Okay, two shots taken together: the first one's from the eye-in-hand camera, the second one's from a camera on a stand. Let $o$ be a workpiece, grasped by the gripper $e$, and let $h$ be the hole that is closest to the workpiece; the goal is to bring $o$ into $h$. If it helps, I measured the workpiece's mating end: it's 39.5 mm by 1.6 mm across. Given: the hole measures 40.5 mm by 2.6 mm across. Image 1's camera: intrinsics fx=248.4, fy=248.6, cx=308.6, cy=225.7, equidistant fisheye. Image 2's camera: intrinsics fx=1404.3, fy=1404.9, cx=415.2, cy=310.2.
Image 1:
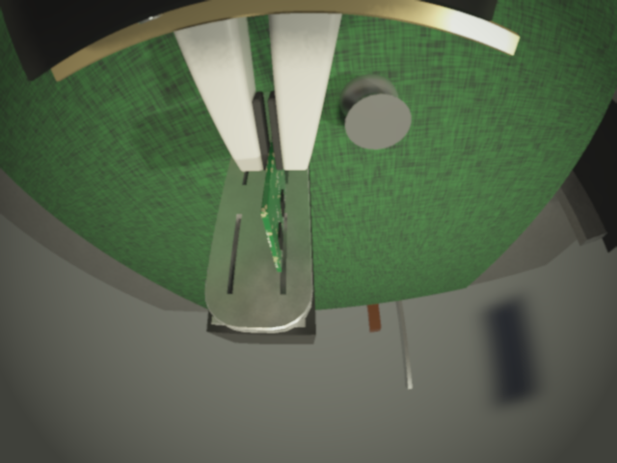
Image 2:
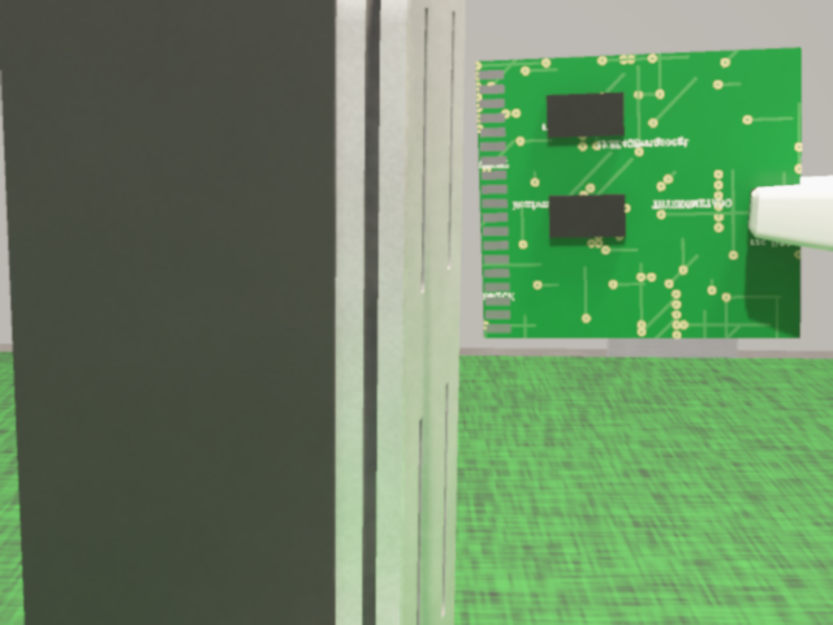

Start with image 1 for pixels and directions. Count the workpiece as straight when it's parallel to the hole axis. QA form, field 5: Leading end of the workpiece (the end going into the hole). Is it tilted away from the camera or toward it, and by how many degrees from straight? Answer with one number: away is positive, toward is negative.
3.4°
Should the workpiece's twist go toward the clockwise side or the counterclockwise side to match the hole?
counterclockwise
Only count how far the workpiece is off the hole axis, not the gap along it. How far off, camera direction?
6.7 mm too far from the camera.
